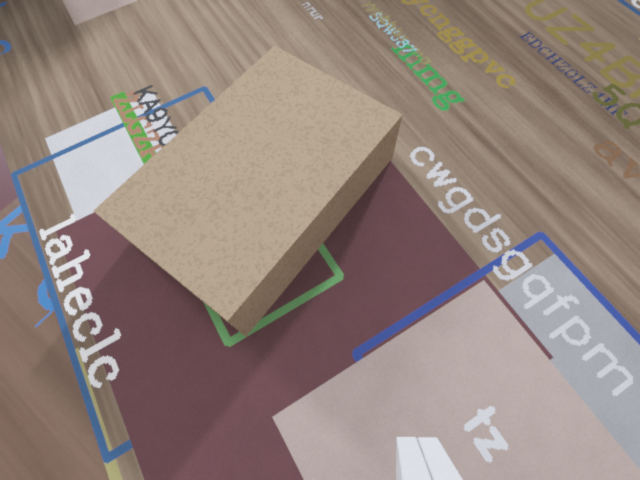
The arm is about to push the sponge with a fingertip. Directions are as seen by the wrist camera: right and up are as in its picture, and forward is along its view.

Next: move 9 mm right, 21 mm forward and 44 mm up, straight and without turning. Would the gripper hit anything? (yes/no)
no

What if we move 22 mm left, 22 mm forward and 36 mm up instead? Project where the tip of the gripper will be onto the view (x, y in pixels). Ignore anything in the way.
(334, 314)

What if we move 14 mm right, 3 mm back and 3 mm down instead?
(469, 473)

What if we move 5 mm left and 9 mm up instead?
(399, 423)

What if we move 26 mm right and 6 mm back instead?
(519, 469)

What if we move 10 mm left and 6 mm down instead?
(379, 479)

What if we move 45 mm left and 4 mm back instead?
(254, 466)
